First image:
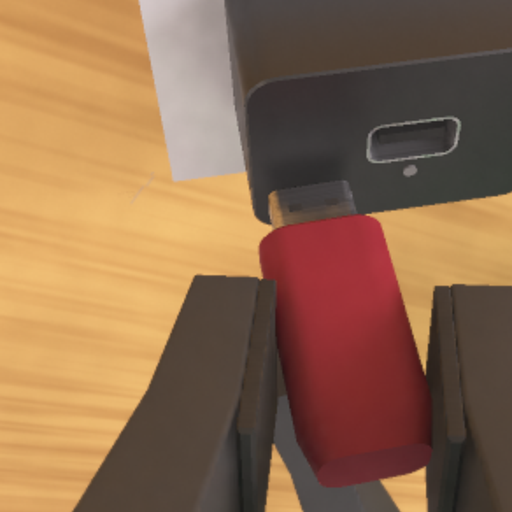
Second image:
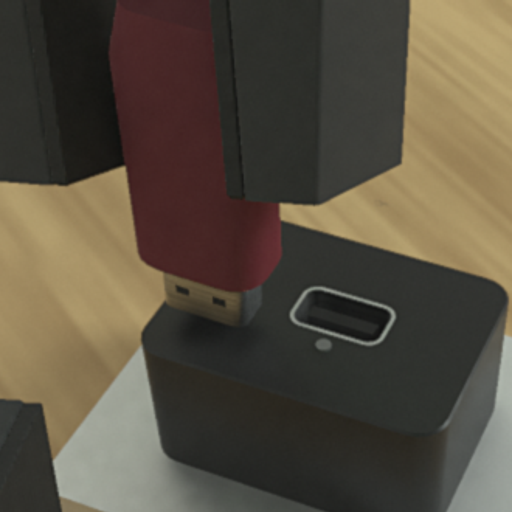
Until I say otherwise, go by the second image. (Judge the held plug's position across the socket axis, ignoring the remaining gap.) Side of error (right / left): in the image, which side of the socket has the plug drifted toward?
Left

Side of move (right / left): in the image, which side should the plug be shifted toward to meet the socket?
Right

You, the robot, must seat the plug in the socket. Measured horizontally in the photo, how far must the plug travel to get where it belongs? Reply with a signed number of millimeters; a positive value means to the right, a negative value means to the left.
+16.6 mm
